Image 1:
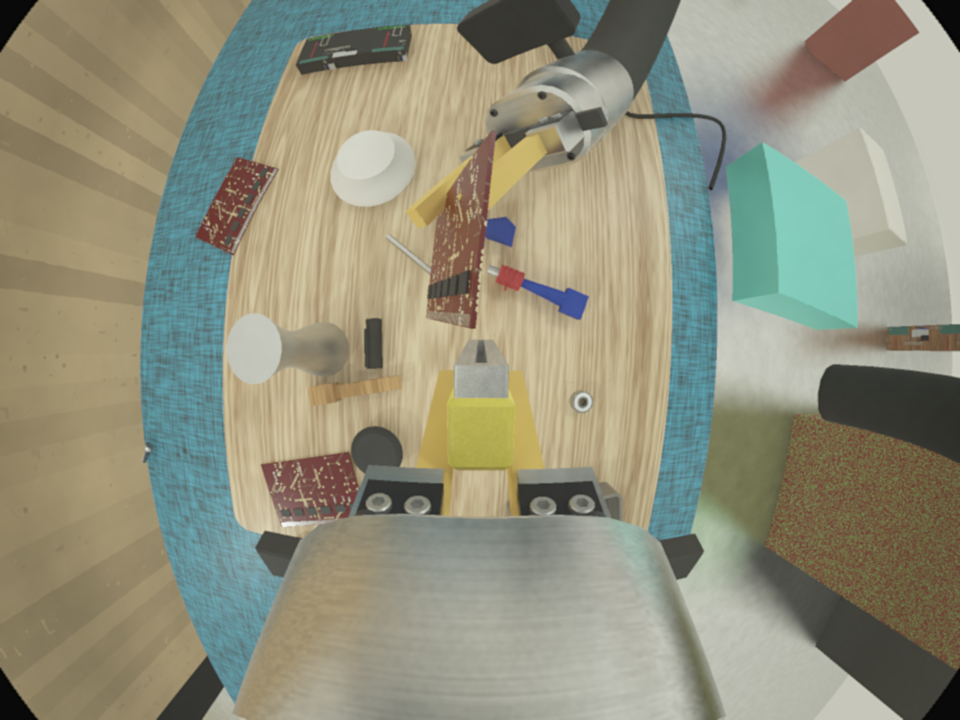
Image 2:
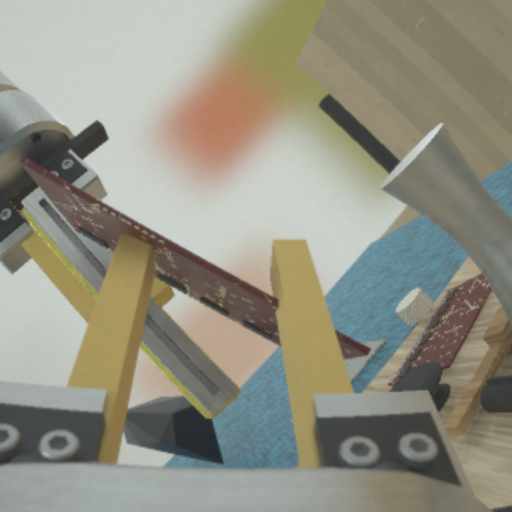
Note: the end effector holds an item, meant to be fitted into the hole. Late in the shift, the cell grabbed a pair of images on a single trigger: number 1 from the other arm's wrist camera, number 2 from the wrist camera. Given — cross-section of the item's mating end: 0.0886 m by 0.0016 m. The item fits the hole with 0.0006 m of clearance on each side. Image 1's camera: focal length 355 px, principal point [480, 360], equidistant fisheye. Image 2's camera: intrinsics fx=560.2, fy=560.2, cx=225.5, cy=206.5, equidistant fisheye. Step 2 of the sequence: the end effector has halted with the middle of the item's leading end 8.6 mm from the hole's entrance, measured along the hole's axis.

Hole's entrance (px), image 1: [481, 347]
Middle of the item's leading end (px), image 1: [443, 322]
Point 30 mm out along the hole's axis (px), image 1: [481, 261]
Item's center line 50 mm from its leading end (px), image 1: [456, 201]
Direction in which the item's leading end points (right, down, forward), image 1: [-0.10, 0.99, 0.12]
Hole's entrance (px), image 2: [122, 293]
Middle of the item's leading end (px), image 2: [193, 296]
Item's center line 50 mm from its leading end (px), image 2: [187, 263]
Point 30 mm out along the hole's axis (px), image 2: [115, 270]
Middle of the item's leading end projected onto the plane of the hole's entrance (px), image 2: [191, 301]
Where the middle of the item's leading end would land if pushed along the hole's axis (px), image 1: [443, 343]

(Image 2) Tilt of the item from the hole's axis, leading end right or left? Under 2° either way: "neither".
Right

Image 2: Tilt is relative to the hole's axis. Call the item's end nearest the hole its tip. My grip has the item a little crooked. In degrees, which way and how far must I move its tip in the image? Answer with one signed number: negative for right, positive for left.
4°

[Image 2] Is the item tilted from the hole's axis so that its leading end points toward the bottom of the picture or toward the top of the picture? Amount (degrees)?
Up, 3°

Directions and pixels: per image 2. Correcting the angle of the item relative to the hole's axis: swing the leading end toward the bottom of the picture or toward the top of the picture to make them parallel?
Down

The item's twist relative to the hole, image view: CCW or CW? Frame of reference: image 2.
CCW

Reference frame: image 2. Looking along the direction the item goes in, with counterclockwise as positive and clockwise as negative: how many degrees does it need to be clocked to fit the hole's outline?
-17°

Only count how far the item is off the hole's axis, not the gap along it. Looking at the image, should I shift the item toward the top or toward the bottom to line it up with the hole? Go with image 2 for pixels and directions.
Shift it toward the top of the image.

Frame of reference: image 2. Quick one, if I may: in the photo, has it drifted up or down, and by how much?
Down, 1.9 mm

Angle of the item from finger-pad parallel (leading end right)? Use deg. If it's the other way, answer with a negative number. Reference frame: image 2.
0

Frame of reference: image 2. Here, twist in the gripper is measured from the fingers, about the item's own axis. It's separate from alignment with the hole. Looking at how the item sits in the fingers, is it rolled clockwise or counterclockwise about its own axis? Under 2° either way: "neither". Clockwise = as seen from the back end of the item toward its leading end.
Clockwise
